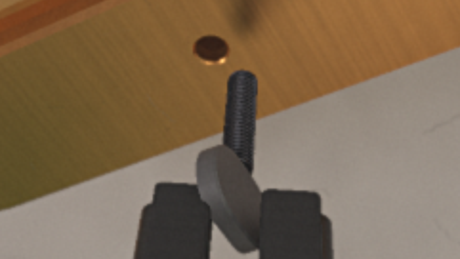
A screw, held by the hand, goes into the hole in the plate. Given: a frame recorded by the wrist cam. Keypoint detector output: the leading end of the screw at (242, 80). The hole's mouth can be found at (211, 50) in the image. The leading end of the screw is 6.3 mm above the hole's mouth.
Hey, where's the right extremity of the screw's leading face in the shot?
(258, 82)
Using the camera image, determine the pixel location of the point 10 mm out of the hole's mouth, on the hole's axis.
(205, 98)
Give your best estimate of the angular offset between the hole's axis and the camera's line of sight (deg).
38
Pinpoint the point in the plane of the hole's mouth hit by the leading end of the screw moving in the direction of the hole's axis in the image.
(244, 51)
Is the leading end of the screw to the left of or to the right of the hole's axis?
right
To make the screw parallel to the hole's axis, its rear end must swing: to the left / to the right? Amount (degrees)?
0°
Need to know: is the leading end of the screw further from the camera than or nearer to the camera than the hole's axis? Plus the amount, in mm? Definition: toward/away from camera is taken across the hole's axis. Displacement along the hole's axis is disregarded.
0.4 mm nearer
